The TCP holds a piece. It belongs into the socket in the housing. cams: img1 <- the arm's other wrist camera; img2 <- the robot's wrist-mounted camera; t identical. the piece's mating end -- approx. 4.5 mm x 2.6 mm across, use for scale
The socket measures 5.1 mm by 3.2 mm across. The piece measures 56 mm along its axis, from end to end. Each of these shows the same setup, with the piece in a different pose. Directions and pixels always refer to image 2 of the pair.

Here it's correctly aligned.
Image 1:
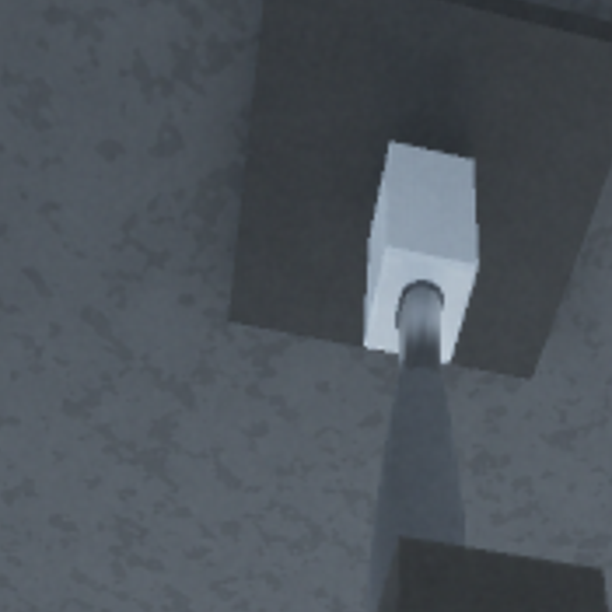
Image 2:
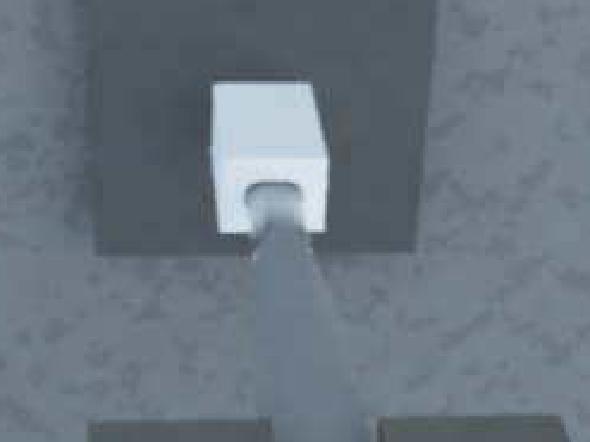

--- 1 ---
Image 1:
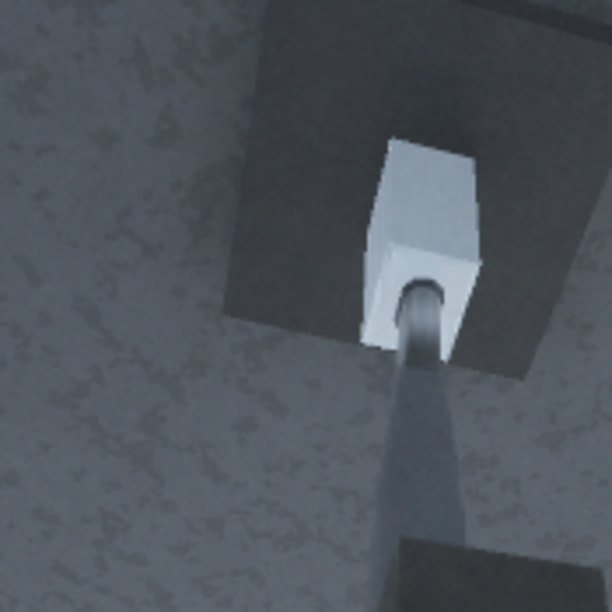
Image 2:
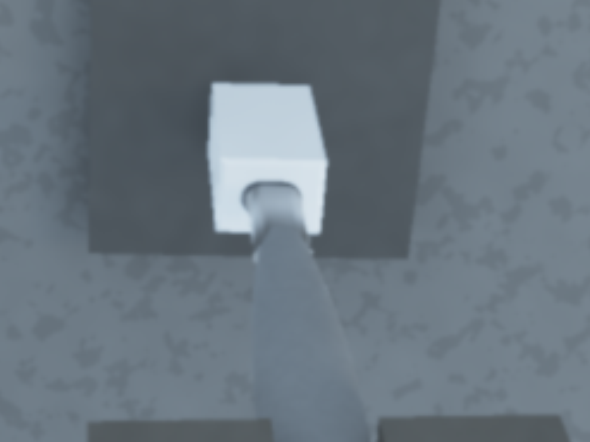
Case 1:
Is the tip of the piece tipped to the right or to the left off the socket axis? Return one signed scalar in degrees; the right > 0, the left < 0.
0
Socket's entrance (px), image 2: (271, 198)
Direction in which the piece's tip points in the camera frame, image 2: [-0.04, -0.53, 0.85]
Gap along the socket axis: 0 mm

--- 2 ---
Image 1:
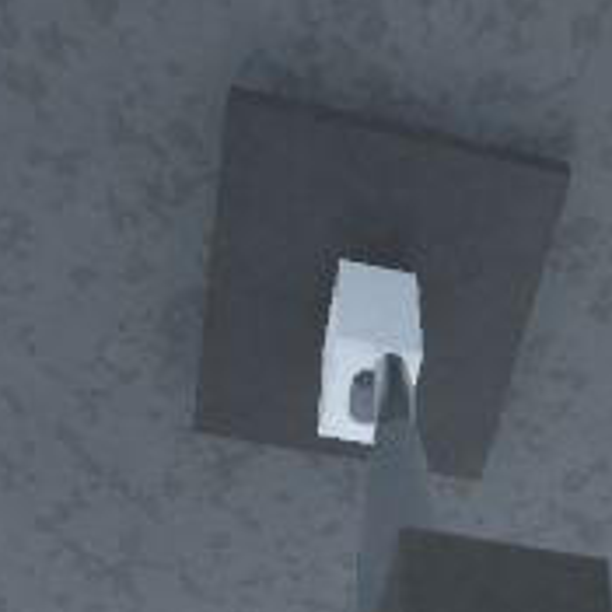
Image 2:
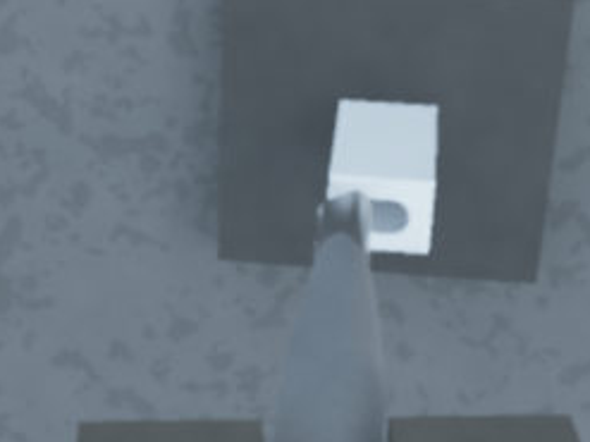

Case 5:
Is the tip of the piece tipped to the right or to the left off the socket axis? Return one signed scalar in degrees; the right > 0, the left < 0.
-1
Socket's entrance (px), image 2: (379, 216)
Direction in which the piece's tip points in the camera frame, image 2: [0.11, -0.51, 0.85]
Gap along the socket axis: 1 mm

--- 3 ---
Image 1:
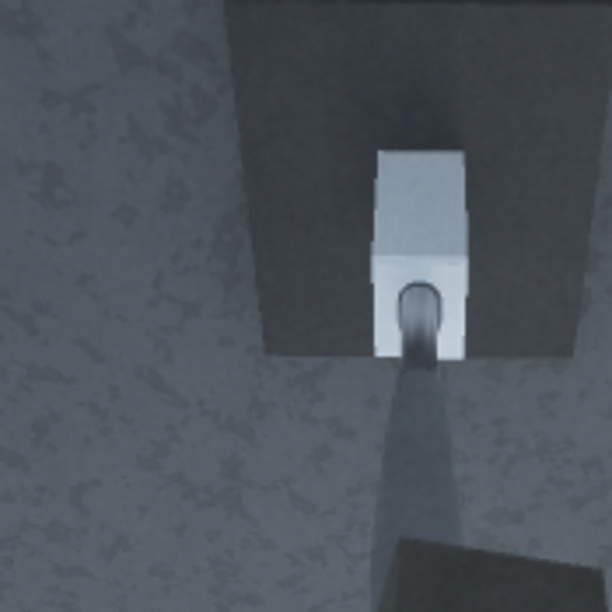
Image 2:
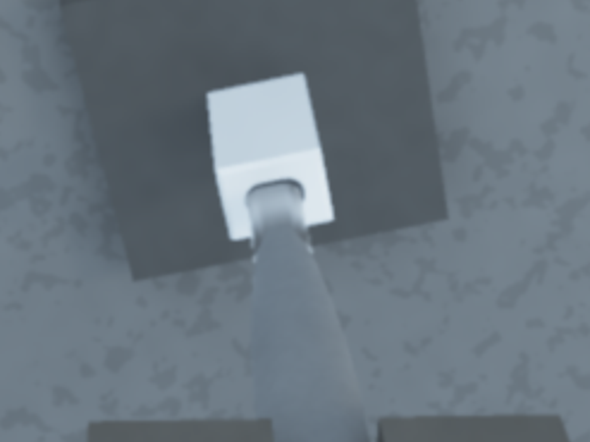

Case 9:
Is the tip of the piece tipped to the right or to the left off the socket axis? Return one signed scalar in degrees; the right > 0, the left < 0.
0
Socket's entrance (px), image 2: (275, 197)
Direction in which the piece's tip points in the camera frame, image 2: [-0.04, -0.53, 0.85]
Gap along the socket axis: 0 mm
